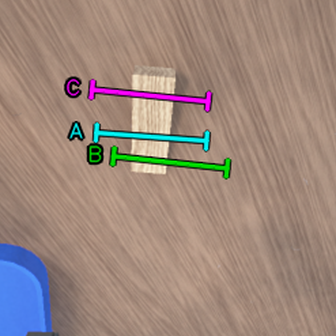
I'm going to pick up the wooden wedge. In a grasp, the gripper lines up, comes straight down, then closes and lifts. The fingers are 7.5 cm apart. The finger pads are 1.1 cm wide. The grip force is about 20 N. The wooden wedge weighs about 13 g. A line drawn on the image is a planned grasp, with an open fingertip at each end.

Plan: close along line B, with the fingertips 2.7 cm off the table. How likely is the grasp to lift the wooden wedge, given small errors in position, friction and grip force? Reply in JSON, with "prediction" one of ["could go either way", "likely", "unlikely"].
{"prediction": "unlikely"}
